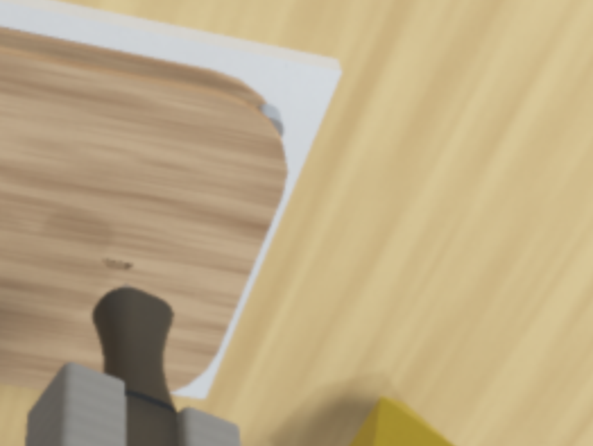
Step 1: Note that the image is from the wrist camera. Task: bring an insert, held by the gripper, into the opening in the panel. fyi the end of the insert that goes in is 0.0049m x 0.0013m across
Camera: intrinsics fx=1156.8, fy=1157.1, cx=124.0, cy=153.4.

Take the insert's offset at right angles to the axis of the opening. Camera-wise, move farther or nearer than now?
Farther

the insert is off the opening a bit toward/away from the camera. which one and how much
toward, 12.2 mm

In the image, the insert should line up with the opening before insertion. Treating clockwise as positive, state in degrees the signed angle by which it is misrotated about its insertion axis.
+15°

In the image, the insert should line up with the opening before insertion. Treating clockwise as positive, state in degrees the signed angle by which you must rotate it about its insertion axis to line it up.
-15°

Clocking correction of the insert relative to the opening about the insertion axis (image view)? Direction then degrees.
CCW 15 deg

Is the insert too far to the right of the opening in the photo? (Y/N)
Y
